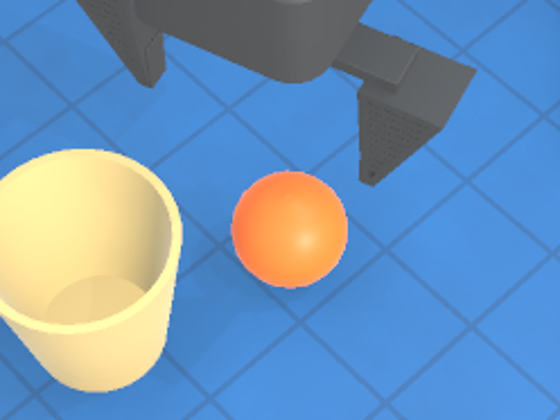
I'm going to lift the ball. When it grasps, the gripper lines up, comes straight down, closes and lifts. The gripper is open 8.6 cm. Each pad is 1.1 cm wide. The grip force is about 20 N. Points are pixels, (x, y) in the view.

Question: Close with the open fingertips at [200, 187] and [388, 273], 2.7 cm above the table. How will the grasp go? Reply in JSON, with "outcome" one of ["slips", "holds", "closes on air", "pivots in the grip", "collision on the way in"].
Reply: {"outcome": "holds"}
